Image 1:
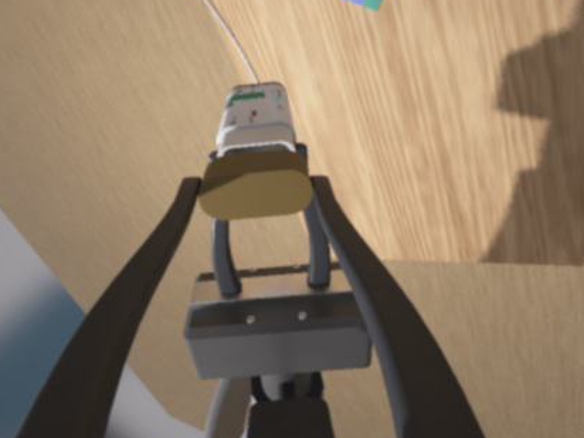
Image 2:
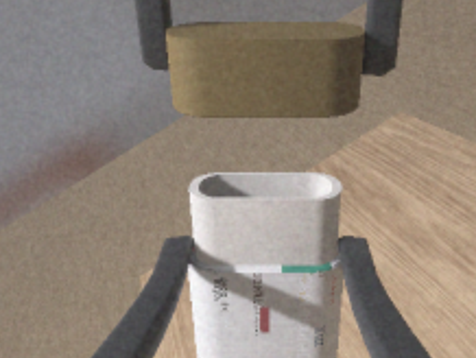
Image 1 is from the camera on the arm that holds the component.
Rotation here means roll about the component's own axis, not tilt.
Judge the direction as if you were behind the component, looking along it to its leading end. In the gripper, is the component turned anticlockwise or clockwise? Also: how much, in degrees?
5 degrees anticlockwise

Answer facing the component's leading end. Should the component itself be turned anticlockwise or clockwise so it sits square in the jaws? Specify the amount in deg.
5 degrees anticlockwise
